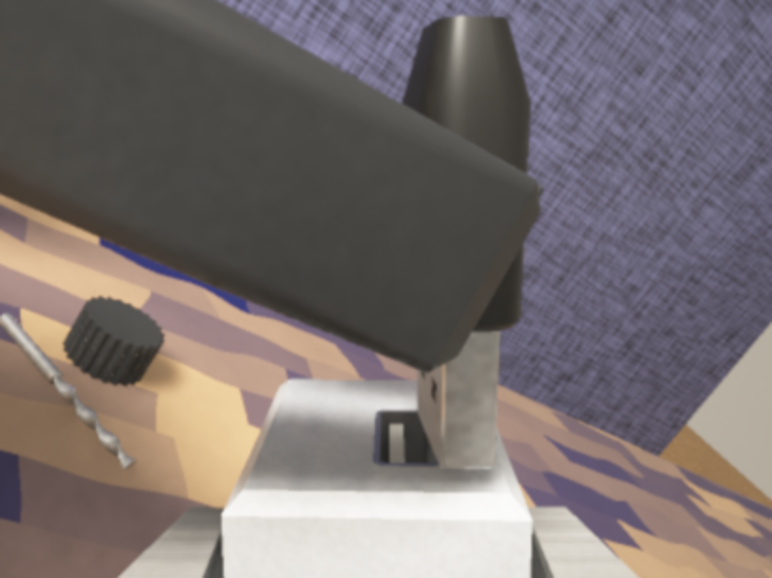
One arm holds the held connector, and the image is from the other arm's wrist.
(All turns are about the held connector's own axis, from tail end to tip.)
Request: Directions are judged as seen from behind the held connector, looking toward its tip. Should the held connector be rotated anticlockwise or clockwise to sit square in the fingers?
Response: Clockwise
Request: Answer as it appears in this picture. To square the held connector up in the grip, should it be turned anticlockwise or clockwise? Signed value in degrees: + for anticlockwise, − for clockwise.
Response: -7.4
